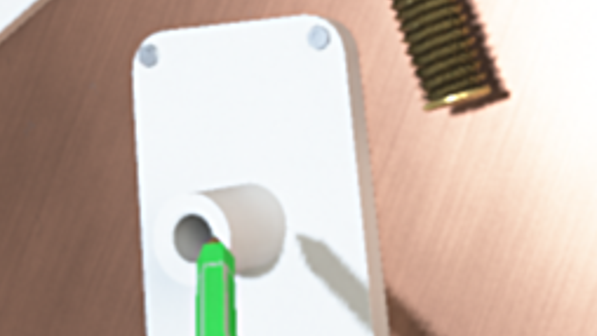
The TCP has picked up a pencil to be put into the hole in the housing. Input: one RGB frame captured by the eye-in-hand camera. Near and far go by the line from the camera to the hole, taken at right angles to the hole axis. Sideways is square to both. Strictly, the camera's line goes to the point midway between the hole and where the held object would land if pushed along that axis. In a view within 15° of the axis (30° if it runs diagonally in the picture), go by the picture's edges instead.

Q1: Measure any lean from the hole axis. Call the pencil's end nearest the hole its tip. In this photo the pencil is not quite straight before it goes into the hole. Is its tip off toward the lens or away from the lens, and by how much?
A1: Away from the lens, 22°
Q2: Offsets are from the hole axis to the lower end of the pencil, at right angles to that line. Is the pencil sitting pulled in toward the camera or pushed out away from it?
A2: Pulled in toward the camera, 12 mm.
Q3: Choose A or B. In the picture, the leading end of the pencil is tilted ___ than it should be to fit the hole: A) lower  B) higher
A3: B
